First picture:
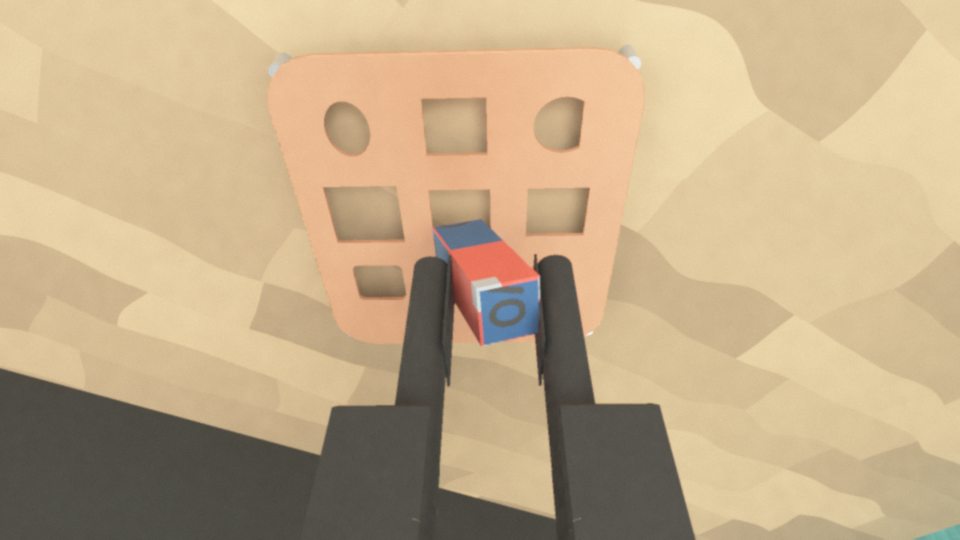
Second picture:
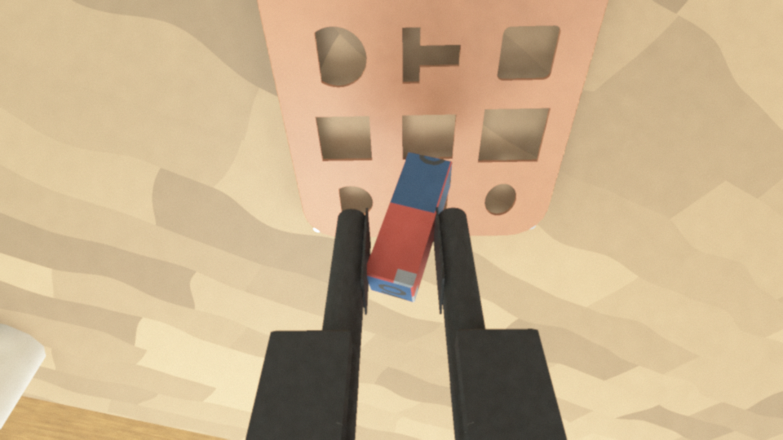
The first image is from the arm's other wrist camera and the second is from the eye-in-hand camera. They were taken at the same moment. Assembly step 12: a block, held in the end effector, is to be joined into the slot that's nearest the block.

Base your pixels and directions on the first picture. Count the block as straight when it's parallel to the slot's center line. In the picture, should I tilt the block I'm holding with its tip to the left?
No

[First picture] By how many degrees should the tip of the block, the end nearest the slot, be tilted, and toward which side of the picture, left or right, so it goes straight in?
16° to the right

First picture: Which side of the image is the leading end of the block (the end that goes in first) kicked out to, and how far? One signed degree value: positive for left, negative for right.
16°

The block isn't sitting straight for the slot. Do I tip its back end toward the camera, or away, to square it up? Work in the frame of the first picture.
Away

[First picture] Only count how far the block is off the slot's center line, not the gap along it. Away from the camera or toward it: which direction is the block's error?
Toward the camera.

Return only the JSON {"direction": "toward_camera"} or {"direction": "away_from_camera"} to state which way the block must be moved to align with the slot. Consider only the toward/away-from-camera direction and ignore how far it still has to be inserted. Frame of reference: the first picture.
{"direction": "away_from_camera"}
